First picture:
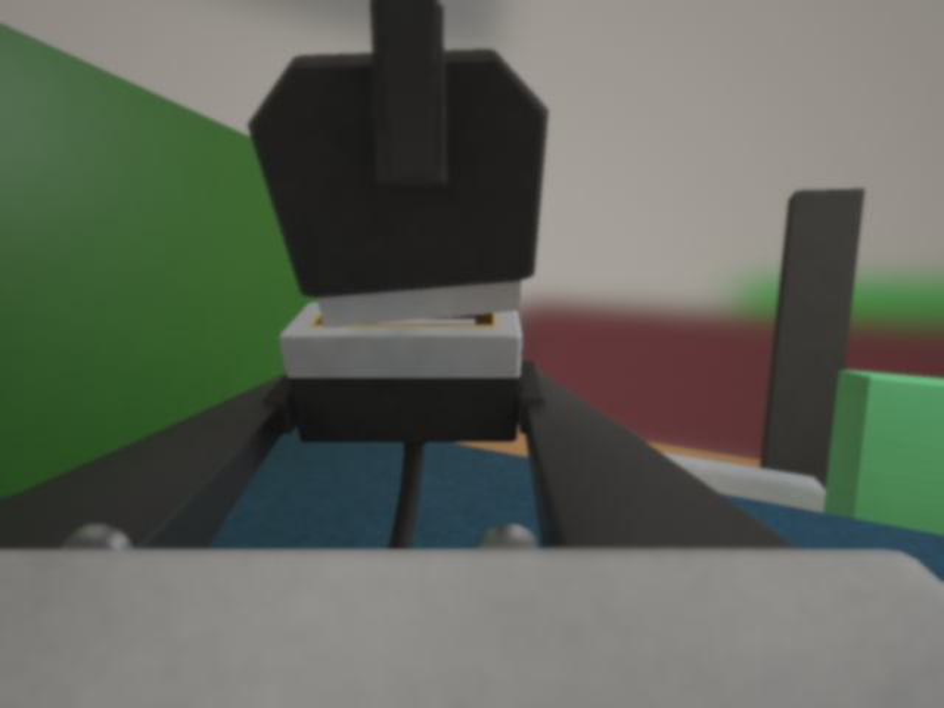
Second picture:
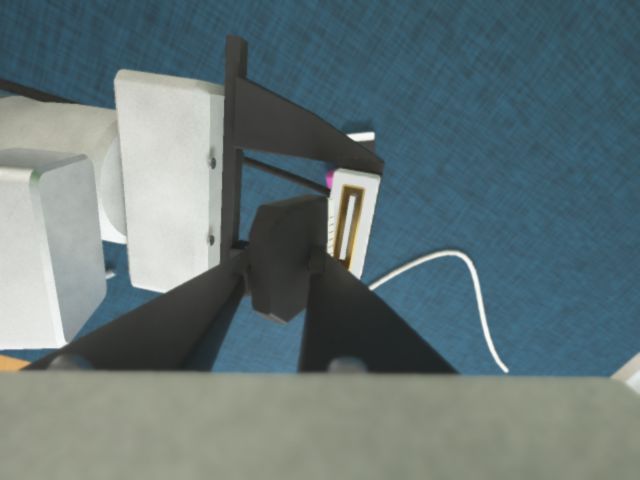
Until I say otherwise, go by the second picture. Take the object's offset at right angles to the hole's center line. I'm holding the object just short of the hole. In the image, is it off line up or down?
down

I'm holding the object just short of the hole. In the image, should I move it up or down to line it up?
up

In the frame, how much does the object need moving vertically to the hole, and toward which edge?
3.4 mm, toward the top edge

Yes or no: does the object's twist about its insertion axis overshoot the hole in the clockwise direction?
No

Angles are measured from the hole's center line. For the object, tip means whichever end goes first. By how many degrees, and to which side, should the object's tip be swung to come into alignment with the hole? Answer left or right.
16 degrees, left

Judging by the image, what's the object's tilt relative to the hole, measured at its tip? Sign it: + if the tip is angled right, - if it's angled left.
16°

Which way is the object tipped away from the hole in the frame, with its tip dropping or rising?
dropping

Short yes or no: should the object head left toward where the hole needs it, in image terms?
No

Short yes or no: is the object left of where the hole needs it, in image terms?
Yes
